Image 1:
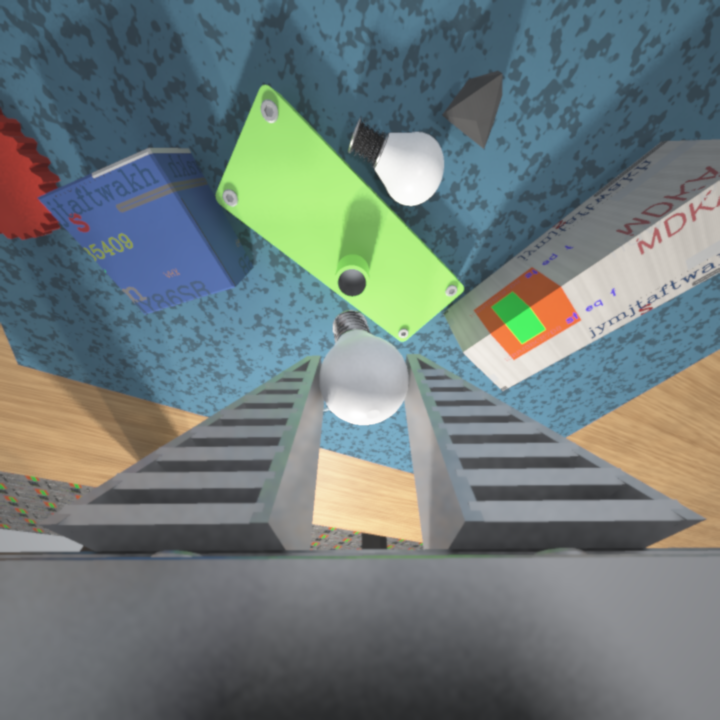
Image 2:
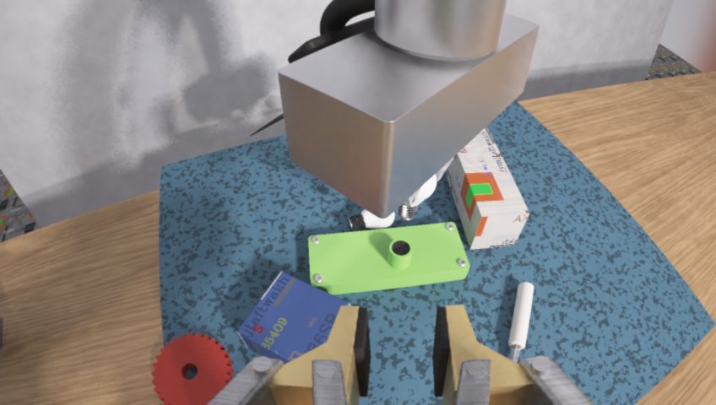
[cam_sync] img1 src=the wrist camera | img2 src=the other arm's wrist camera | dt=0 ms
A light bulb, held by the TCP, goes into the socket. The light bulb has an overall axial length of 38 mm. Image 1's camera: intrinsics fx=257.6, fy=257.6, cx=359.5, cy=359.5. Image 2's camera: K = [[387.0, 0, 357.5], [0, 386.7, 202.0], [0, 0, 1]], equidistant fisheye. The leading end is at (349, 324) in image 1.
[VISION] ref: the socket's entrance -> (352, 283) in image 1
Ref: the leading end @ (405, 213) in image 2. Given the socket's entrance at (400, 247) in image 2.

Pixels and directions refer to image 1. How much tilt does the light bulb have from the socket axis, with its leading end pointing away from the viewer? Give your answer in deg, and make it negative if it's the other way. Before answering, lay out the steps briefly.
Leading end at (349, 324)
30 mm back along its center line: (366, 389)
If it were straight, that would be at (345, 386)
The difference has a component of 2.9 px away from the viewer
At about 2.79 px/mm, that's 2.9 / 2.79 = 1.0 mm
Its back end leans asin(1.0 / 30) = 2° that way, so its leading end points toward the viewer
Answer: -2

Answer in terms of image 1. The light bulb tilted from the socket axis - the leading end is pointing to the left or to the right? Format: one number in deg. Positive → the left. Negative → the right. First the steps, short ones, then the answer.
Leading end at (349, 324)
30 mm back along its center line: (366, 389)
If it were straight, that would be at (345, 386)
The difference has a component of 21.1 px to the right
At about 3.93 px/mm, that's 21.1 / 3.93 = 5.4 mm
Its back end leans asin(5.4 / 30) = 10° that way, so its leading end points to the left
Answer: +10
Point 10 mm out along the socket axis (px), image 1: (351, 292)
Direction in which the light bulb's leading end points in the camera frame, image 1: [-0.17, -0.66, 0.73]
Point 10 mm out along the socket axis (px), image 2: (402, 239)
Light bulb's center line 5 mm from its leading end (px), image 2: (407, 207)
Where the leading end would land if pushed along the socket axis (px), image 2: (400, 247)
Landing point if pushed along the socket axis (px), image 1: (352, 283)

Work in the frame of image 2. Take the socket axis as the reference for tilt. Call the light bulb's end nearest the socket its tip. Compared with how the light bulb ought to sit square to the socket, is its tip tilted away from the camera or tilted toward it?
Toward it
